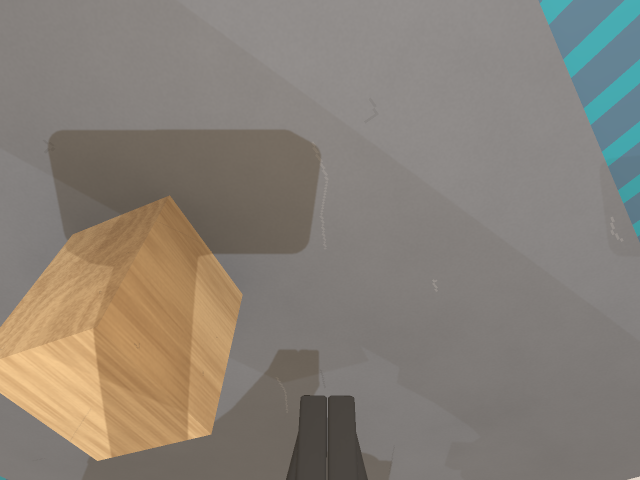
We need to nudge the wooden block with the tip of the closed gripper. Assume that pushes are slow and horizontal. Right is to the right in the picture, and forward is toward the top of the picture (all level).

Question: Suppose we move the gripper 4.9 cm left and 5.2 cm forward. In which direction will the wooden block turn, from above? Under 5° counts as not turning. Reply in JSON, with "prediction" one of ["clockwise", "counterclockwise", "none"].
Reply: {"prediction": "counterclockwise"}
